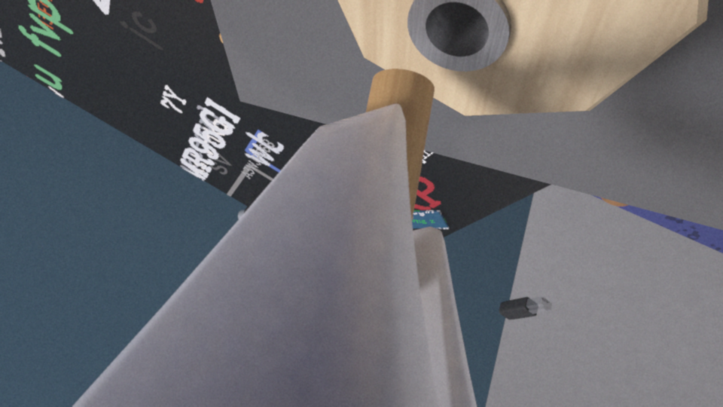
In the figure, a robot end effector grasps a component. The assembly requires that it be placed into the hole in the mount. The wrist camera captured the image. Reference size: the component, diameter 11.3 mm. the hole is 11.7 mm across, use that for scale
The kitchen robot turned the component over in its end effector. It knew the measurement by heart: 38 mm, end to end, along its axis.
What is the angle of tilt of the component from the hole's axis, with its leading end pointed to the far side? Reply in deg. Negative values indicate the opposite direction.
-15

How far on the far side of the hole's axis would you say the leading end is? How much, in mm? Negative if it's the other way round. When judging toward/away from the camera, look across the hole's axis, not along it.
5.8

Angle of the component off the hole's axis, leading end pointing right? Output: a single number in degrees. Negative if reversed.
-12

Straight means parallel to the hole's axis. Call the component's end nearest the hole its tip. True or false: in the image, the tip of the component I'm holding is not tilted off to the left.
False
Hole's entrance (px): (456, 30)
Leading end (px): (403, 85)
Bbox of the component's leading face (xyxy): [372, 68, 434, 101]
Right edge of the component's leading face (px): (433, 92)
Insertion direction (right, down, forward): [0.34, -0.79, 0.51]
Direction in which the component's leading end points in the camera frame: [0.19, -0.94, 0.27]
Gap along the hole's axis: 12.0 mm
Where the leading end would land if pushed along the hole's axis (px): (422, 43)
